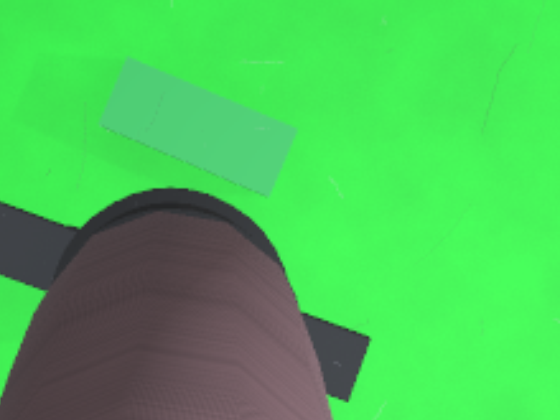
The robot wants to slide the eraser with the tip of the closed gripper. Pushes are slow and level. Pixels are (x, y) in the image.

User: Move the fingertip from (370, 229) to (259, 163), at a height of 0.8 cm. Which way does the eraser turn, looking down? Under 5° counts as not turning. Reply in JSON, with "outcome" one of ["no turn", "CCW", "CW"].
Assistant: {"outcome": "no turn"}
